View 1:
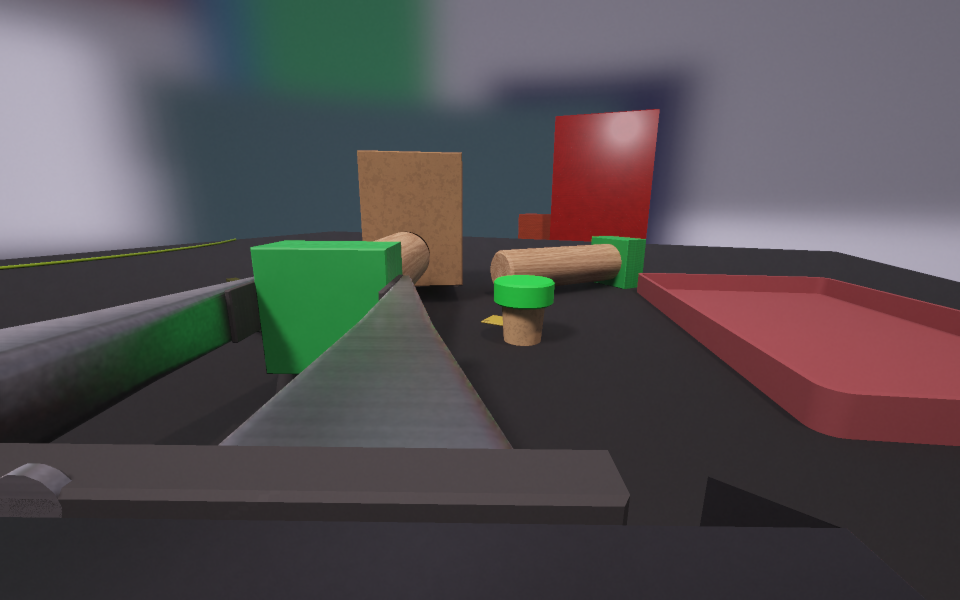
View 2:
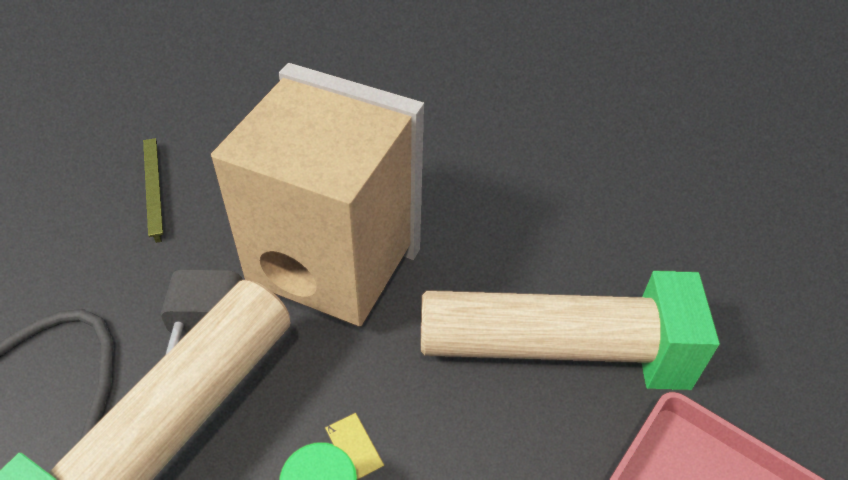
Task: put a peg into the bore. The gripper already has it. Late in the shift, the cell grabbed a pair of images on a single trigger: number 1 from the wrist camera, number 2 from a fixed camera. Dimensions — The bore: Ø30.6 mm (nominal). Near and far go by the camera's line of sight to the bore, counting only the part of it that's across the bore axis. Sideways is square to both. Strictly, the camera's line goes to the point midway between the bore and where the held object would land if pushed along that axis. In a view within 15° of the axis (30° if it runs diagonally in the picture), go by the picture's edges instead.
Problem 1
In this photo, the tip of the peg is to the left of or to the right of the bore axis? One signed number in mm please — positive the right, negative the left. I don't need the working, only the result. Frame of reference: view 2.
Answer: -0.5
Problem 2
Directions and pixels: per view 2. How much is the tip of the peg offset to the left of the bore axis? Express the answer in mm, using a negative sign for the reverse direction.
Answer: +0.5
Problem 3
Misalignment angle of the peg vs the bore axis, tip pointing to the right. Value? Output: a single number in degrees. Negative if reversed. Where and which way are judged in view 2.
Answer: +7
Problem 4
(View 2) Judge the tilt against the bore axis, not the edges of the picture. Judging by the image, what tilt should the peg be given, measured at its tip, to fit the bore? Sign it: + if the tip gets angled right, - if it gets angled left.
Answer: -7°
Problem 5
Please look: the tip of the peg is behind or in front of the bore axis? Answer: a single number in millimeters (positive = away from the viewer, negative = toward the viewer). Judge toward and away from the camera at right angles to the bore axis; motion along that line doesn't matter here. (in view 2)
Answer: -1.3
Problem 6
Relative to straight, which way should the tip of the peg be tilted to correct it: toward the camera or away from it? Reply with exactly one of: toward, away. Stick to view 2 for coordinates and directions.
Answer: away
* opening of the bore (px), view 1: [406, 254]
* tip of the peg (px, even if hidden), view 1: [405, 256]
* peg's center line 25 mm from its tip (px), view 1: [397, 262]
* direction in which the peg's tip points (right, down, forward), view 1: [0.01, -0.24, 0.97]
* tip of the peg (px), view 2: [266, 302]
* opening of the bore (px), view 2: [287, 274]
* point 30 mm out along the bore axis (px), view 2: [253, 322]
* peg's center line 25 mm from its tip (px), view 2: [229, 341]
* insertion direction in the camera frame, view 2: [0.40, -0.69, 0.60]
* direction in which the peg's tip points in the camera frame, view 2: [0.53, -0.64, 0.56]
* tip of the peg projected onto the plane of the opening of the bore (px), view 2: [287, 272]
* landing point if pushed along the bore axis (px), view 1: [406, 252]
